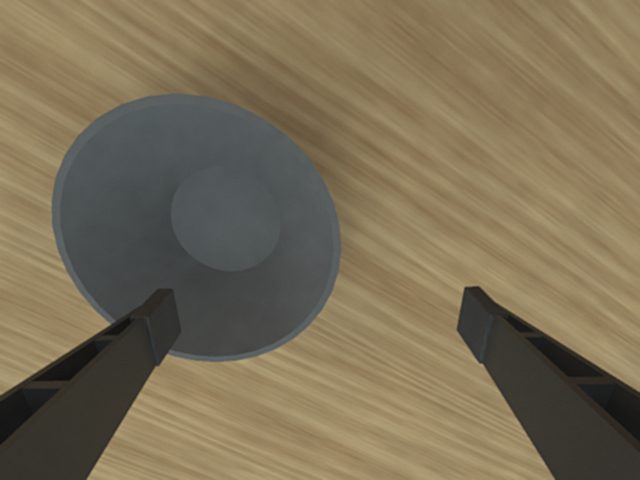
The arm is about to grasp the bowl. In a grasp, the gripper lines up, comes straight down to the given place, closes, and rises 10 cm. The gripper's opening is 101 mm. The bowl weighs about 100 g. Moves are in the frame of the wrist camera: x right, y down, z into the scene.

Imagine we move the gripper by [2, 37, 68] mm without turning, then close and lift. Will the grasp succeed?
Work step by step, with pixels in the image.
Open fingertips: [235, 346] and [409, 345]
Their height above the table: 28 mm
Way in: a finger hits the bowl at [224, 355].
Answer: No.

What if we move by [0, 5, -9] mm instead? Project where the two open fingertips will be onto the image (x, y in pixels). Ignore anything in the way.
[165, 331] and [472, 329]

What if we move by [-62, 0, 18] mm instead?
[48, 300] and [291, 299]

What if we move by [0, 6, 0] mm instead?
[179, 328] and [460, 326]

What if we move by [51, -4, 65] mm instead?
[321, 277] and [497, 275]

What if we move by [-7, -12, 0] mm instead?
[158, 277] and [440, 275]

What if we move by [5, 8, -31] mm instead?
[143, 371] and [534, 368]

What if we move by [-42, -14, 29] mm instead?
[115, 265] and [337, 264]
